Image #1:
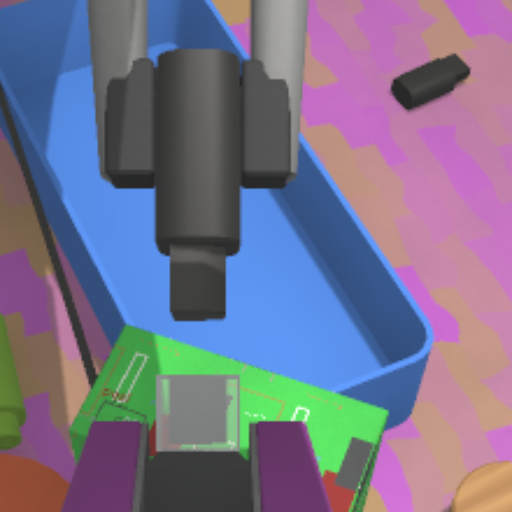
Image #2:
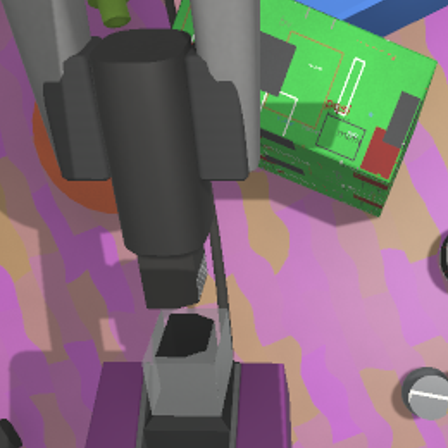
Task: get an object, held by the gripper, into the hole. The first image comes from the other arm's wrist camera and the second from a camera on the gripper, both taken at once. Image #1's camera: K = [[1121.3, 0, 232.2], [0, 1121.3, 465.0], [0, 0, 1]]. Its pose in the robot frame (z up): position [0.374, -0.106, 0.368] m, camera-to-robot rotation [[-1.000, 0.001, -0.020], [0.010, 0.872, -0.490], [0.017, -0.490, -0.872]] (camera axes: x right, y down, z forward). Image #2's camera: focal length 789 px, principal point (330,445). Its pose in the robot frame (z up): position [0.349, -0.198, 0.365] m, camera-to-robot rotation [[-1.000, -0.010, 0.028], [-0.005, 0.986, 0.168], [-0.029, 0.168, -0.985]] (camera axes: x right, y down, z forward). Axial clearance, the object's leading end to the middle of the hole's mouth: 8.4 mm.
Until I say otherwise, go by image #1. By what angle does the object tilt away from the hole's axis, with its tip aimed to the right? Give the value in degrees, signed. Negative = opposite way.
0.0

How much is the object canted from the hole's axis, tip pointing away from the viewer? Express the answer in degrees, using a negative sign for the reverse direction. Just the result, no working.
0.0

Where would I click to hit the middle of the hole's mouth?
(198,376)

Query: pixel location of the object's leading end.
(198,316)

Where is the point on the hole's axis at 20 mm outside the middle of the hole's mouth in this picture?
(198,233)

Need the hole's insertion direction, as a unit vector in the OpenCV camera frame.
[0.00, 1.00, 0.04]

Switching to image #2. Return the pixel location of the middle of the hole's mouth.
(186,334)

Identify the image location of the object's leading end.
(179,288)

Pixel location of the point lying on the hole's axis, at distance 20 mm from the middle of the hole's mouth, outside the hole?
(168,217)

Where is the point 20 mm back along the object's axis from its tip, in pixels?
(159,160)

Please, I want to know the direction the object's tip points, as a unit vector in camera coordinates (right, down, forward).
[0.01, 0.75, 0.66]

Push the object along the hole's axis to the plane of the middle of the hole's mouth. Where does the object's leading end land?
(186,334)

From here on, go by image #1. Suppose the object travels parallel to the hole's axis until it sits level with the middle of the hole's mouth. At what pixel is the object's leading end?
(198,376)

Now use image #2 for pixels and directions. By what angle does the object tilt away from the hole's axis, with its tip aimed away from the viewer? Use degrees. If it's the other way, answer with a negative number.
0.0
